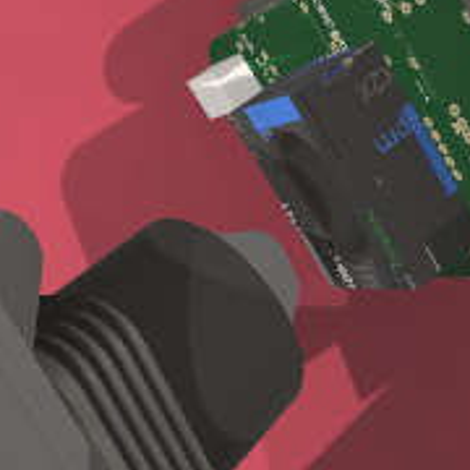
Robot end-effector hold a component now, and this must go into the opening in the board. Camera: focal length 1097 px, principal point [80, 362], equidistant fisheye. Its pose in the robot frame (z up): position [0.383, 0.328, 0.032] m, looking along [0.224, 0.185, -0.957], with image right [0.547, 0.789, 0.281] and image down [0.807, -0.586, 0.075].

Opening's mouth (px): [318, 197]
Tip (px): [272, 265]
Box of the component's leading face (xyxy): [246, 230, 299, 299]
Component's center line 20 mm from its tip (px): [181, 350]
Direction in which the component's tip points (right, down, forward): [0.68, -0.60, 0.42]
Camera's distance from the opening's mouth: 15.5 cm
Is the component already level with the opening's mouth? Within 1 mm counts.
No
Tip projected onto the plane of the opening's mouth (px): [325, 224]
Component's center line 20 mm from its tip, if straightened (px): [162, 349]
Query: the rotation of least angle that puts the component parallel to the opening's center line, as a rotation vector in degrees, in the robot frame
[15, 0, -1]
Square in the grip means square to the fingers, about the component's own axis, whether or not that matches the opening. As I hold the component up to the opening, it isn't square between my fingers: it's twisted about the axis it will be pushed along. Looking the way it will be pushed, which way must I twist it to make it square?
Counterclockwise
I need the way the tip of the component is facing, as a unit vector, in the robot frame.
[-0.02, 0.97, -0.26]
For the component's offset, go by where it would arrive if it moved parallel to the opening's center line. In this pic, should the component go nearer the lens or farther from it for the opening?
Nearer
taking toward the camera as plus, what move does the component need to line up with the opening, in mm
+3.5 mm
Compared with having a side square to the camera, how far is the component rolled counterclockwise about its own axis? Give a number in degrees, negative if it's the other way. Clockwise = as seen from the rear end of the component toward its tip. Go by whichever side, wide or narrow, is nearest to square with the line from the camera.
-29
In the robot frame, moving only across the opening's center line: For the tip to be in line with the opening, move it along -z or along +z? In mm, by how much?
2.4 mm +z
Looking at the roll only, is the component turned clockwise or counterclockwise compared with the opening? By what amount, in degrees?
11 deg clockwise
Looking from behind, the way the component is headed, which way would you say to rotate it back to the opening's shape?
Counterclockwise.
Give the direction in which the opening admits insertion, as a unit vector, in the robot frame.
[0.00, 1.00, 0.00]
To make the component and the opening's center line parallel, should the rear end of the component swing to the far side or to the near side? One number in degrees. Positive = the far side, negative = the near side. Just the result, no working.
14
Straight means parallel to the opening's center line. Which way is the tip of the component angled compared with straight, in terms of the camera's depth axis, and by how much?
Away from the camera, 14°
